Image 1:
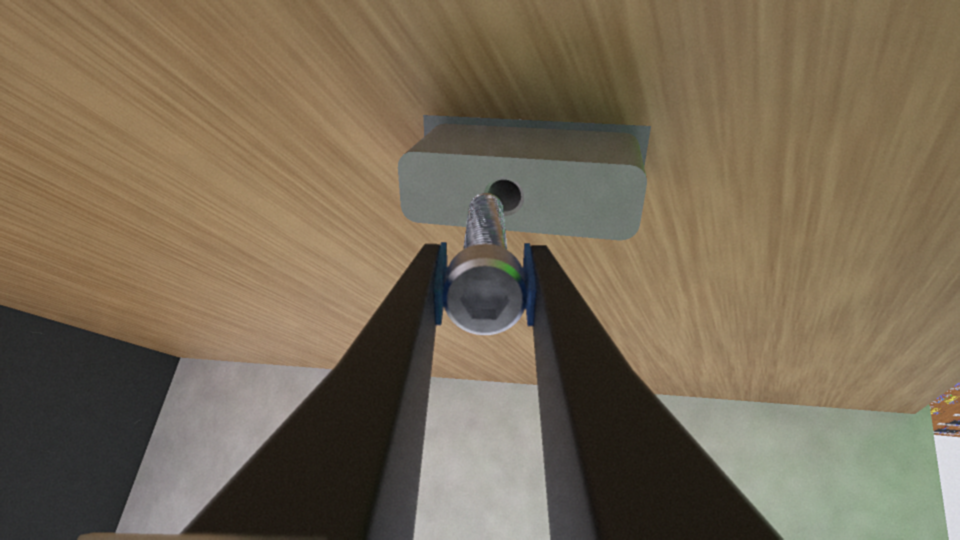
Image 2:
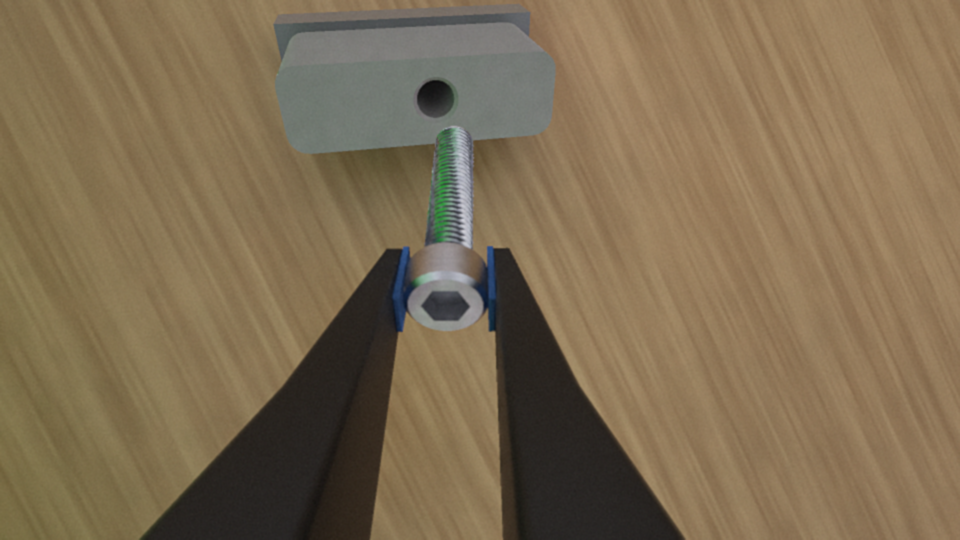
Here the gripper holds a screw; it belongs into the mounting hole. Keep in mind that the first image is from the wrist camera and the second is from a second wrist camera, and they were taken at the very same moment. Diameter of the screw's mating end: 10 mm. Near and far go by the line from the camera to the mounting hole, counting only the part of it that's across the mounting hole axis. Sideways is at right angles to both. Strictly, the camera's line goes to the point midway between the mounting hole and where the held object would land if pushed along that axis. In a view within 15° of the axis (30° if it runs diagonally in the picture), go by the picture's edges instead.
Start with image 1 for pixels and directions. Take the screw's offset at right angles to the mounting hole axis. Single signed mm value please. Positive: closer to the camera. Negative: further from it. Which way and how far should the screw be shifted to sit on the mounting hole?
-3.0

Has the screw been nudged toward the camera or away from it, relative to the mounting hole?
Toward it

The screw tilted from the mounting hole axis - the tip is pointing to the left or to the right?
left

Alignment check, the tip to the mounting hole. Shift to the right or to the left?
right

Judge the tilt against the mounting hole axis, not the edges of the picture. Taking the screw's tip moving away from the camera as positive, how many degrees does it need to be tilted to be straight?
-10.0°

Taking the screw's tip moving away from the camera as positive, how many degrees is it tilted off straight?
10.0°
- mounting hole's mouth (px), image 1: (503, 196)
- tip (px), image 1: (485, 209)
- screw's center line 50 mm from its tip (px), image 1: (484, 280)
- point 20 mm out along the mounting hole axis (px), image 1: (492, 221)
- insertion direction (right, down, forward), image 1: [0.21, -0.49, 0.85]
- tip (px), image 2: (454, 142)
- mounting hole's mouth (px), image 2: (436, 100)
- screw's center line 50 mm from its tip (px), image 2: (447, 273)
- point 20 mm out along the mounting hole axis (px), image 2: (446, 126)
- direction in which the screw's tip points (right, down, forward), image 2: [0.00, -0.69, 0.72]
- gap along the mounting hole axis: 21.3 mm
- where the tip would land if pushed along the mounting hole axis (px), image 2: (442, 113)
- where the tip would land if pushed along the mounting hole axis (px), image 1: (498, 184)

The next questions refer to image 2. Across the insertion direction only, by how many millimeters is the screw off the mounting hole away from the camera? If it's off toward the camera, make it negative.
+4.4 mm

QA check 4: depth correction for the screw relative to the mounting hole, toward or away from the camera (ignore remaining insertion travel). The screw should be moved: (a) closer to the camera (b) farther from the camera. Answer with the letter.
a

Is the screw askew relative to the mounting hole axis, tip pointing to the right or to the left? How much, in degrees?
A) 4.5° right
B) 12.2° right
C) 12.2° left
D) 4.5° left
B

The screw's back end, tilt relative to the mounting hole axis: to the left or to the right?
left
